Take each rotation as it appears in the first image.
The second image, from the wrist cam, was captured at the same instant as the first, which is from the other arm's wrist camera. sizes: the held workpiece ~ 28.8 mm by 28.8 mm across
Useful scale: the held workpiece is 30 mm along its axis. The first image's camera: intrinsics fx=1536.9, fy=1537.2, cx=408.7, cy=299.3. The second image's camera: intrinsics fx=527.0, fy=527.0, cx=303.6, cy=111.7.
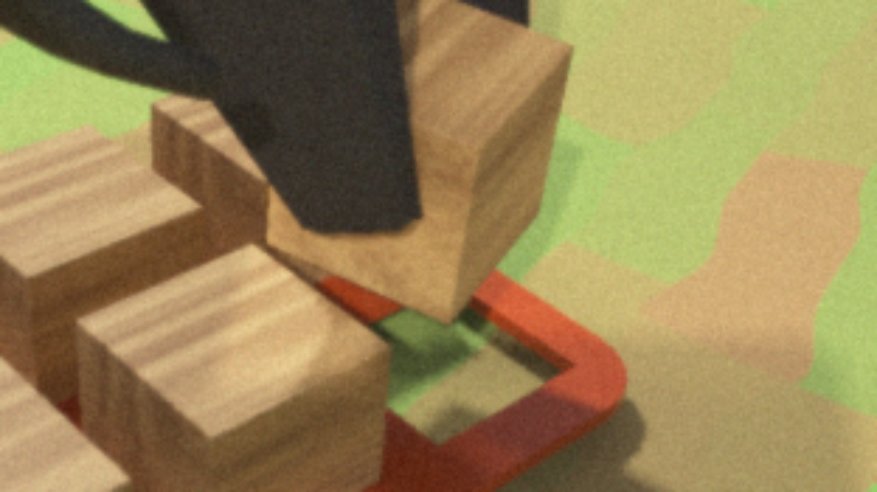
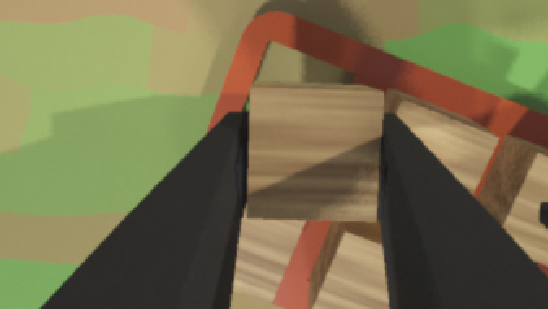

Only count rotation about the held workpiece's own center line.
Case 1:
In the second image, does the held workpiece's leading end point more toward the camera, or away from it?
Away
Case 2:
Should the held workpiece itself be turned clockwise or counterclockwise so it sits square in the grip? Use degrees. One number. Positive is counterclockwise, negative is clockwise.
2
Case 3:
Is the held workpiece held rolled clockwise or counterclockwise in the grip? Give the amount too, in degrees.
2° clockwise
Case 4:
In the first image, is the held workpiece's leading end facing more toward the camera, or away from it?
Away
